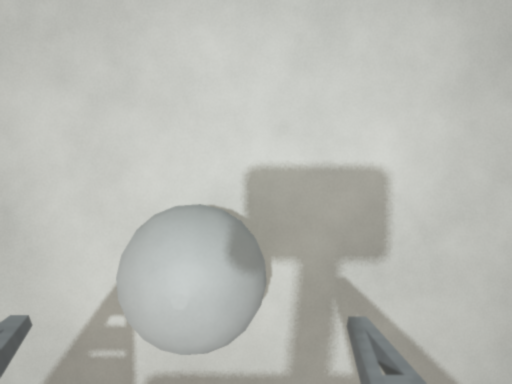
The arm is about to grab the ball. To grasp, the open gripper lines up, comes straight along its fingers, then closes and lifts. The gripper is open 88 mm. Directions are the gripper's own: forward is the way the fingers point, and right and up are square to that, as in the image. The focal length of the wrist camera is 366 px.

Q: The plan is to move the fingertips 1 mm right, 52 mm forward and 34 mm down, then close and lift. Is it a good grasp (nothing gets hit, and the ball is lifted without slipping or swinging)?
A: Yes

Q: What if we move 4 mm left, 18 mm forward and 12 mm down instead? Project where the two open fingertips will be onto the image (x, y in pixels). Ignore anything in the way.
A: (58, 304) and (319, 305)

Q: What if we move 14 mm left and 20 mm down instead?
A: (2, 368) and (292, 369)

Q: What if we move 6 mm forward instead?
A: (42, 303) and (342, 304)

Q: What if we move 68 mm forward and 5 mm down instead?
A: (116, 210) and (312, 211)
